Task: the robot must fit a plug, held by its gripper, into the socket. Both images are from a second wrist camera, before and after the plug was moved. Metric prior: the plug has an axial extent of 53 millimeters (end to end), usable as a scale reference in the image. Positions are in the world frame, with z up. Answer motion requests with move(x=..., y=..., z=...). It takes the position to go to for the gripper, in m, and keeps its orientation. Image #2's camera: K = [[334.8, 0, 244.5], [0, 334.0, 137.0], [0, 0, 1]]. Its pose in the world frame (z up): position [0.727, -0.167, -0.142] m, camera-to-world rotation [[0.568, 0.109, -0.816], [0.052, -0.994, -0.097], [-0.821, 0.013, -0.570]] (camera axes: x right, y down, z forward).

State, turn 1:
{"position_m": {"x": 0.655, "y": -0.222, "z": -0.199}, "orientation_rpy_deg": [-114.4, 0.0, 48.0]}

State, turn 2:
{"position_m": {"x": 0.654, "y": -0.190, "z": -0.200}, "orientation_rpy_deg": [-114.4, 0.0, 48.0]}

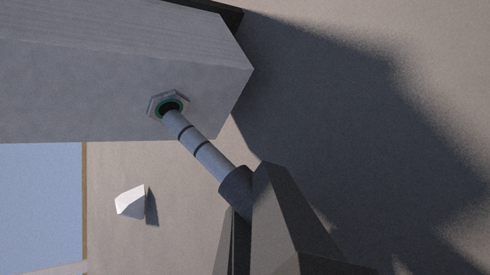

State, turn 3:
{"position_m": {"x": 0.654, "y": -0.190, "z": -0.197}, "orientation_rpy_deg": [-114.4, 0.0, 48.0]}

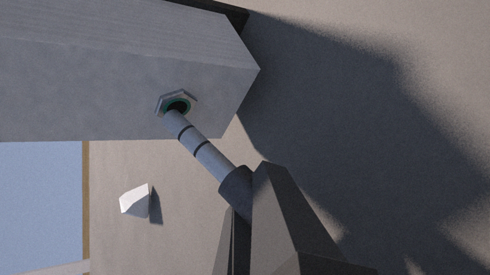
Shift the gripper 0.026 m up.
move(x=0.654, y=-0.190, z=-0.171)
